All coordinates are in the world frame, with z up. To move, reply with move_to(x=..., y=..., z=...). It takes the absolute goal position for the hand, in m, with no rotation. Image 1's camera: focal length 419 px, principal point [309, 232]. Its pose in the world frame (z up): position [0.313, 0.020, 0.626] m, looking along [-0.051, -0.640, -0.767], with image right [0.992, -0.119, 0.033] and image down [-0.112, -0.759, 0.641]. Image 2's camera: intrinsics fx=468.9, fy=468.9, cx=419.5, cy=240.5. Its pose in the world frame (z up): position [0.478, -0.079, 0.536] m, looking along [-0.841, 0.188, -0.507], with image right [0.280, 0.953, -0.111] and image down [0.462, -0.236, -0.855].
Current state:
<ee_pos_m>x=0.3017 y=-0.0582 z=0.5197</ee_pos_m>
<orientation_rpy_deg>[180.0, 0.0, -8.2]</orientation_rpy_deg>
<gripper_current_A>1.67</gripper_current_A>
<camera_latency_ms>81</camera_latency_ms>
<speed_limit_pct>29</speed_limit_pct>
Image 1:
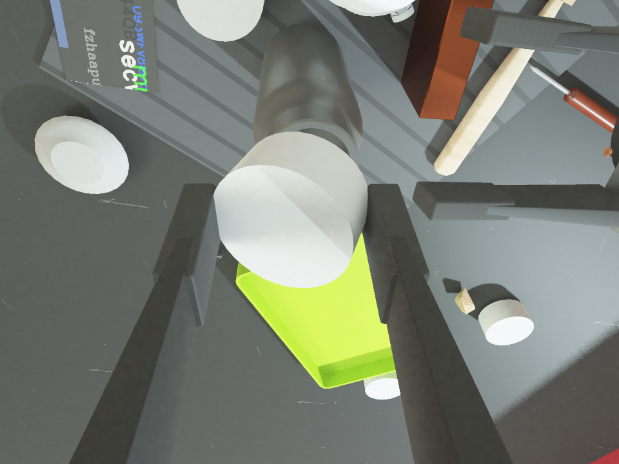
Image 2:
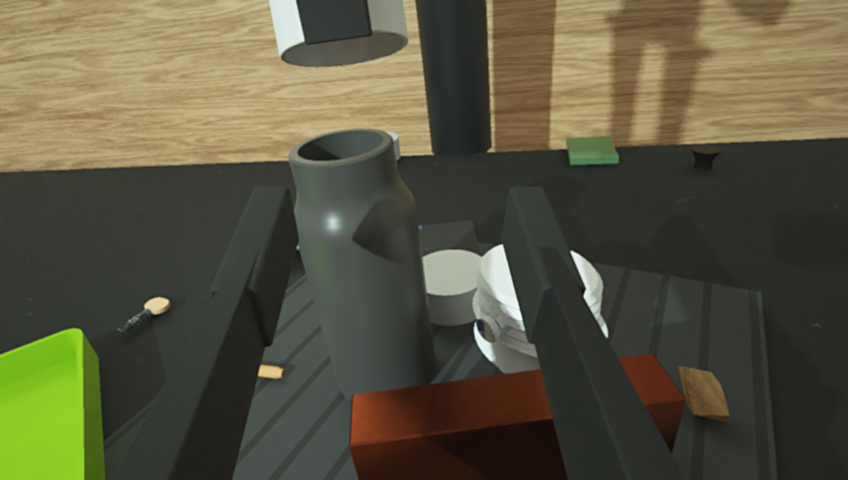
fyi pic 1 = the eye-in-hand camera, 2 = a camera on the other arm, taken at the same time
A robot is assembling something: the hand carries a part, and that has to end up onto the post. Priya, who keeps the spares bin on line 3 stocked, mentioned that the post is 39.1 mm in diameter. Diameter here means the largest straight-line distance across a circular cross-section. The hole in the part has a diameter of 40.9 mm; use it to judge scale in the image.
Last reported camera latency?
81 ms
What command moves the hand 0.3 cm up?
move_to(x=0.3017, y=-0.0582, z=0.5227)
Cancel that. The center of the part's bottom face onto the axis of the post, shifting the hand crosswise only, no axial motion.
move_to(x=0.3040, y=-0.0664, z=0.5197)
